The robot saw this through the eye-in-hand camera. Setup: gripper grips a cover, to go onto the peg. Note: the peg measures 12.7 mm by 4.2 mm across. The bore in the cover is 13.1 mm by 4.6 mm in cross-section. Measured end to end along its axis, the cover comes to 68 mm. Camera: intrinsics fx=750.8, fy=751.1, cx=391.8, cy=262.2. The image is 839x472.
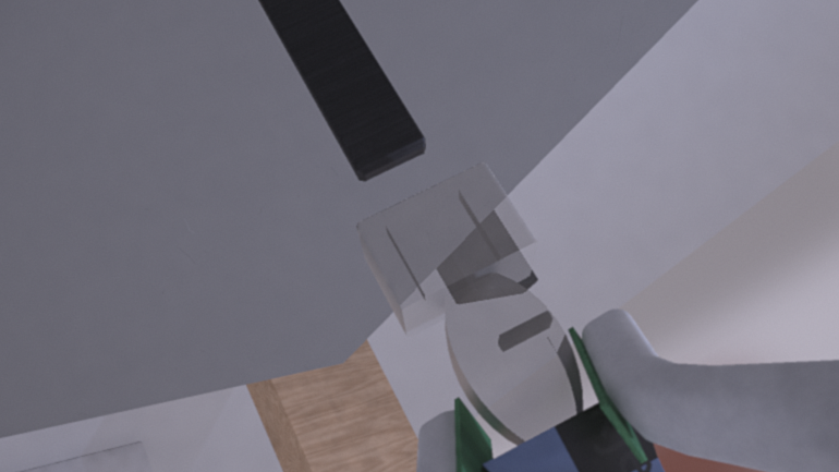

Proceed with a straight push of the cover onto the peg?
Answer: Yes. It's lined up and straight, so push it straight on.
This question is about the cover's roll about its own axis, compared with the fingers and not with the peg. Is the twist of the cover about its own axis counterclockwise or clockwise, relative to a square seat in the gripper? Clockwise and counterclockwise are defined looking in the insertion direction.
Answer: clockwise
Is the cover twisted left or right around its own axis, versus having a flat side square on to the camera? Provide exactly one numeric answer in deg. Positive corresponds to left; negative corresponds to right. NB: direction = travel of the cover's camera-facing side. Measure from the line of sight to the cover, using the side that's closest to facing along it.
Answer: -11
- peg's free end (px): (394, 164)
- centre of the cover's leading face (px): (422, 211)
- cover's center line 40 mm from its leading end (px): (554, 433)
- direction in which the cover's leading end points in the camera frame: [-0.45, -0.81, 0.38]
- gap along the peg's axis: 10.0 mm
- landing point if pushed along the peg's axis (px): (394, 164)
